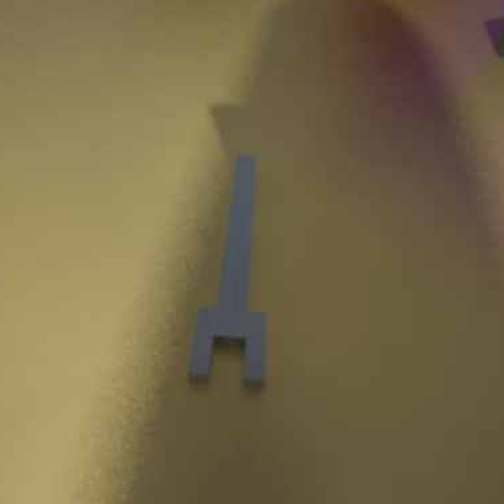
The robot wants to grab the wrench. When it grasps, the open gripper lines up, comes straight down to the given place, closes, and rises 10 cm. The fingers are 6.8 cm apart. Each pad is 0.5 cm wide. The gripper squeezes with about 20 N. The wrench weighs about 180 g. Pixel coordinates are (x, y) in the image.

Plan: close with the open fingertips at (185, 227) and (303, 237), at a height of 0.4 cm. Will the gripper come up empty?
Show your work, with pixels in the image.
Way in: clear.
The fingers overlap it by 0.4 cm from their tips.
Width at the pads: 1.3 cm
Once gripped, the pads press on it head-on.
Weight: about 180 g
Center of mass: (238, 249), 1.4 cm horizontally from the middle of where it's gripped
The pads can hold that.
Answer: No
